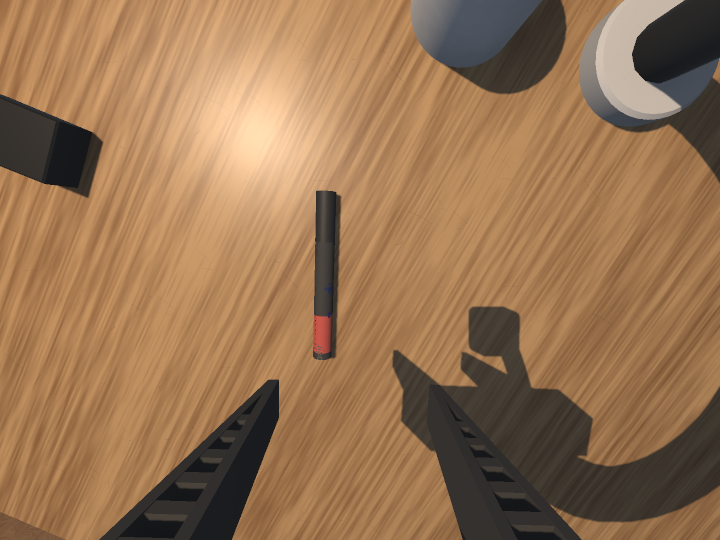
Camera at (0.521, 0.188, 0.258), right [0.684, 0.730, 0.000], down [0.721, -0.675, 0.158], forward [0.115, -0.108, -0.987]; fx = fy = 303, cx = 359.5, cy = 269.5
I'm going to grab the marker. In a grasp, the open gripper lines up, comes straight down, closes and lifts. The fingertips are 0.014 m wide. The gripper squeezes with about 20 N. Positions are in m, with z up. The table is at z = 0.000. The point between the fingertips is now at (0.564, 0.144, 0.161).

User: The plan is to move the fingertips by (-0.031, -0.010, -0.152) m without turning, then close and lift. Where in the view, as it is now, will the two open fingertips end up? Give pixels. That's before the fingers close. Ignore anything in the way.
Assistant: (292, 275) and (354, 277)

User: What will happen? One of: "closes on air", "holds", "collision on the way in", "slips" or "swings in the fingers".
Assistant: holds

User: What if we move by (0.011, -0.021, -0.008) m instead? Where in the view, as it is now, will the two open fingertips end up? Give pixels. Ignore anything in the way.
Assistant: (267, 438) and (401, 442)

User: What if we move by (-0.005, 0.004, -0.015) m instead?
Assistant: (287, 361) and (419, 366)
